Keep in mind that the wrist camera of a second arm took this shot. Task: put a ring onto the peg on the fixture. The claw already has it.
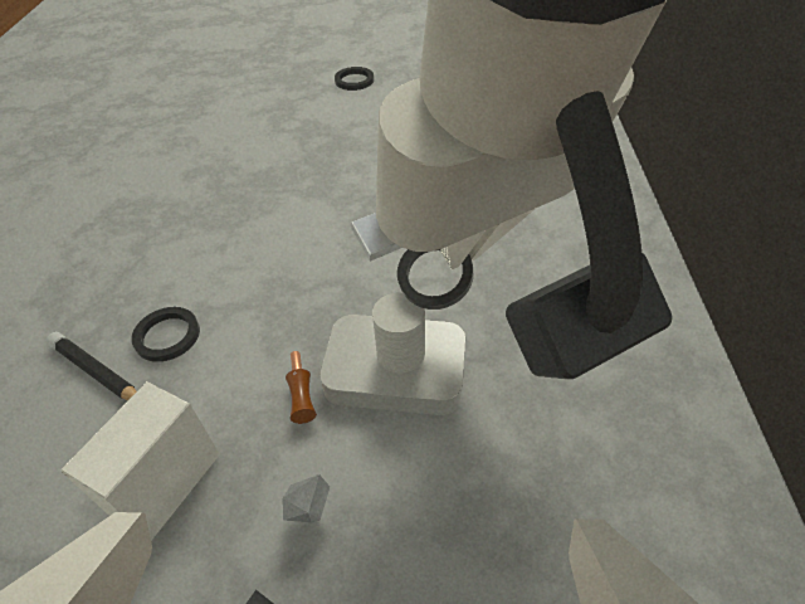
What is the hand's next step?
Swing the ring's top 9° to the right and 18° away from the viewer, pivoting on its leading end. Move the ring 18.8 mm to the left and 16.5 mm toward the viewer. Then guide it straight on.
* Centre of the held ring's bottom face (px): (436, 275)
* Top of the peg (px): (398, 311)
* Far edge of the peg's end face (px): (398, 292)
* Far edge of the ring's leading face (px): (433, 242)
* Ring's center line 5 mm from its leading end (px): (434, 270)
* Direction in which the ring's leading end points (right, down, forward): [0.19, 0.39, 0.90]
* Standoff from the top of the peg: 8.4 mm
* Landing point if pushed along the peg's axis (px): (435, 286)
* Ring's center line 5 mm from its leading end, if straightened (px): (436, 267)
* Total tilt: 21°
